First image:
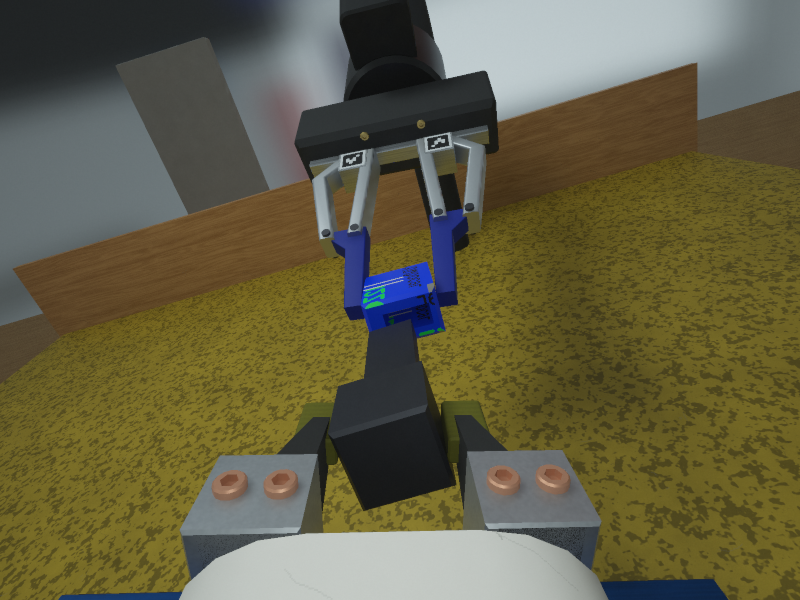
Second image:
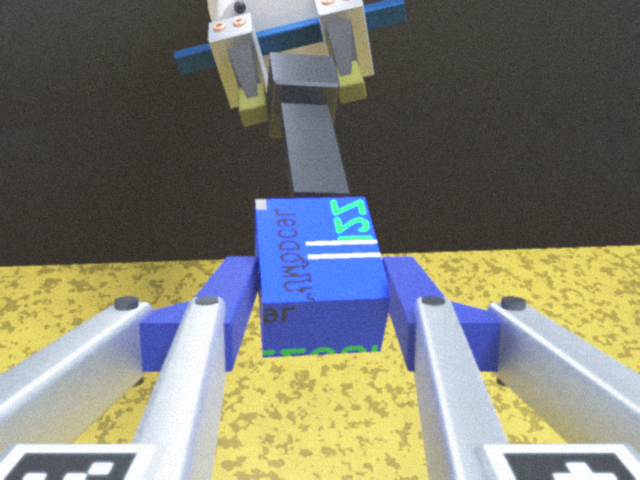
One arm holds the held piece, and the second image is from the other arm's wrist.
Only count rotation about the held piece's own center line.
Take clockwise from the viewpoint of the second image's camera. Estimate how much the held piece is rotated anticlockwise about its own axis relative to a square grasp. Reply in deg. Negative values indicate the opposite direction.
-18

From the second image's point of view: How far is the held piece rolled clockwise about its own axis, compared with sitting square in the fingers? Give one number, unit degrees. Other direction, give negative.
+18
